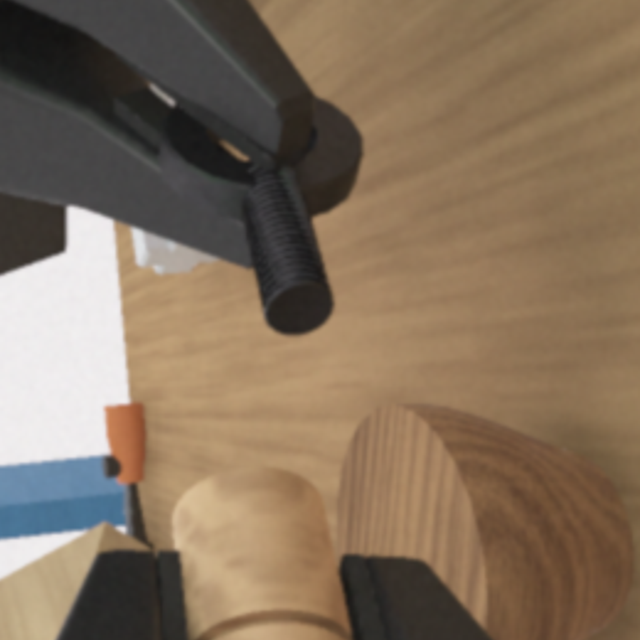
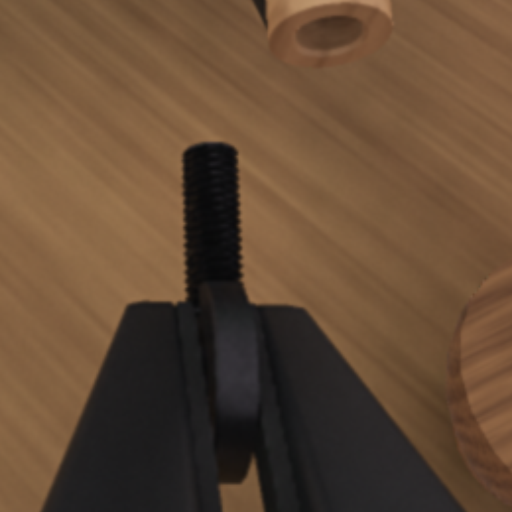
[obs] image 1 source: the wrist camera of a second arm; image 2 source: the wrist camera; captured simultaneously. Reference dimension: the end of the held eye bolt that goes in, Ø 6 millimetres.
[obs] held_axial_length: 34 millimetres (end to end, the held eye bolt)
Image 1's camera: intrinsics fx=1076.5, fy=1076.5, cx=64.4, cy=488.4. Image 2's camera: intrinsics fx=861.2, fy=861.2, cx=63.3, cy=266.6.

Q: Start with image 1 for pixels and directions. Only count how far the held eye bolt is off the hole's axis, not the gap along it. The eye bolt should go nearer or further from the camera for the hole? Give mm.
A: Further, 10.7 mm.
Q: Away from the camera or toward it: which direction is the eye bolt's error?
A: Toward the camera.
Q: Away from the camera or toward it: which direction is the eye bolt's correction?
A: Away from the camera.
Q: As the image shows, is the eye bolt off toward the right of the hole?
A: Yes
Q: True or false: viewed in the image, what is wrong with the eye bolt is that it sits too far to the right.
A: True
